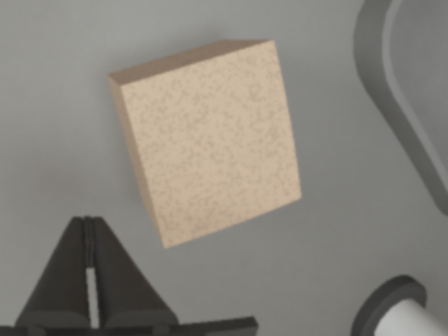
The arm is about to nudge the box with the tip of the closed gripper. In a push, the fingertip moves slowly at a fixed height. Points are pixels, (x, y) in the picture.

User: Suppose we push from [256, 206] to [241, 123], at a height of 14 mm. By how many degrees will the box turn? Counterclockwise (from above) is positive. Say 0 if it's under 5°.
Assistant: 23
